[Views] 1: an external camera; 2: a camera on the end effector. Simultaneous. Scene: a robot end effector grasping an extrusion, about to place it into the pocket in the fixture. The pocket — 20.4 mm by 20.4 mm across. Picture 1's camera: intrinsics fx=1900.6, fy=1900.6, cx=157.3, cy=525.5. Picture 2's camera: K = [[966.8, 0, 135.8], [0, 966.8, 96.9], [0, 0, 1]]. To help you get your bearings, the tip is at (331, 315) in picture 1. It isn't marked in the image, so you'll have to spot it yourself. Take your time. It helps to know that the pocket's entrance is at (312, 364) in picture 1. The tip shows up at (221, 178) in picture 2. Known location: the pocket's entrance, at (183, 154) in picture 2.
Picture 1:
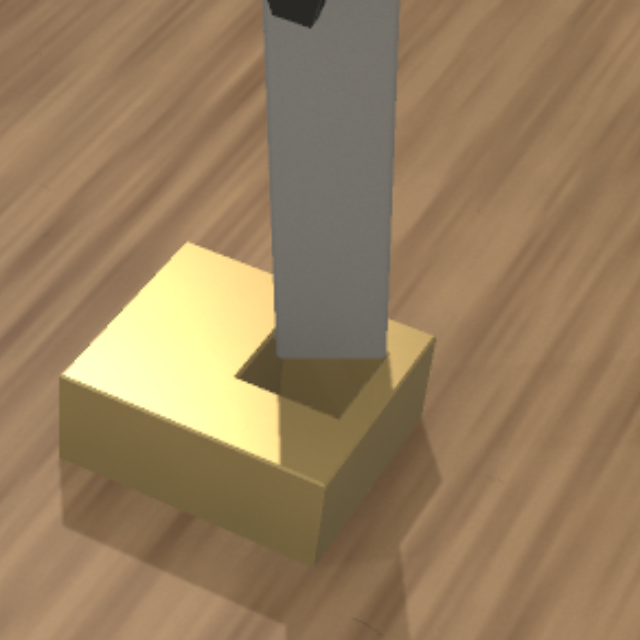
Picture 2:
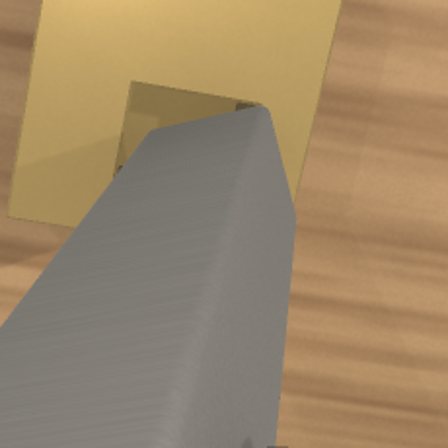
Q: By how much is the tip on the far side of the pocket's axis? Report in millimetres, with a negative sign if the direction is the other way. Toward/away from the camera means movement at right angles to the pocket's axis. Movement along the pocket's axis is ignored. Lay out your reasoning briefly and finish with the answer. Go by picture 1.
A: Picture 1: tip at (331, 315), pocket at (312, 364)
Picture 2: tip at (221, 178), pocket at (183, 154)
Let g be the gap along the axis, d the offset away from picture 1's camera, and s the offset to the right in picture 1
s ≈ 2.4 mm
In picture 1 it looks 9.3 mm out along the axis: 0.76 g + 0.65 d = 9.3
In picture 2 it looks 4.9 mm across the axis (right is positive): 1.0 d - 0.02 s = 4.9
Solving: g = 8.0 mm, d = 4.9 mm
Final answer: 4.9
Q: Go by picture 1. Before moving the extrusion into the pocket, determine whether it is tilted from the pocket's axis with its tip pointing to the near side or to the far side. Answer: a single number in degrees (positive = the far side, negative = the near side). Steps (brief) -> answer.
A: Tip at (331, 315)
50 mm back along its center line: (331, 118)
If it were straight, that would be at (363, 82)
The difference has a component of 33.2 px to the near side
At about 3.42 px/mm, that's 33.2 / 3.42 = 9.7 mm
Its tail end leans asin(9.7 / 50) = 11° that way, so its tip points to the far side
Final answer: 11
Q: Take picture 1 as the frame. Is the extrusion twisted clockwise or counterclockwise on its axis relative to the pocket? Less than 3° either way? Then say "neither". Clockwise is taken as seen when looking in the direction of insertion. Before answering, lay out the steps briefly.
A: Across its tip, its midline runs from (277, 315) to (386, 315)
Matched to the pocket, that would run from (283, 297) to (380, 334)
So it's rolled about 26° counterclockwise
Final answer: counterclockwise
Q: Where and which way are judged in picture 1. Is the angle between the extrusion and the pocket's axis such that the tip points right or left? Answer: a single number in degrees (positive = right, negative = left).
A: 5
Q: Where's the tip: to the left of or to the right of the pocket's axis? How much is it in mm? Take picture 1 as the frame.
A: right, 2.4 mm
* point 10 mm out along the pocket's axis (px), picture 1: (317, 323)
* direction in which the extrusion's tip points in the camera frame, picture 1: [0.08, 0.55, 0.83]
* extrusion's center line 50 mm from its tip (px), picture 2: (172, 306)
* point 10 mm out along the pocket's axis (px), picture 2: (188, 174)
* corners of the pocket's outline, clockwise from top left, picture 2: (134, 84), (257, 106), (231, 221), (112, 202)
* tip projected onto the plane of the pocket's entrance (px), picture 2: (216, 162)
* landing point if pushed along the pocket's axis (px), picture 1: (327, 349)
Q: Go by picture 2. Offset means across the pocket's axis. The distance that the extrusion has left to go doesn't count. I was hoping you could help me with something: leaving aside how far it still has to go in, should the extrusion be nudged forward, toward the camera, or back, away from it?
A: forward
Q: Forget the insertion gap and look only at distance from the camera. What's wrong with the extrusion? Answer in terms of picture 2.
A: Too far from the camera.
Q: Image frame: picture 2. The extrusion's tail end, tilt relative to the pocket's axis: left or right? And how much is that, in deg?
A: left, 11°
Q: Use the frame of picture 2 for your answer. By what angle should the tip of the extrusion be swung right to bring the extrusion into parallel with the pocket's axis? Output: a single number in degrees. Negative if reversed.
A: -11
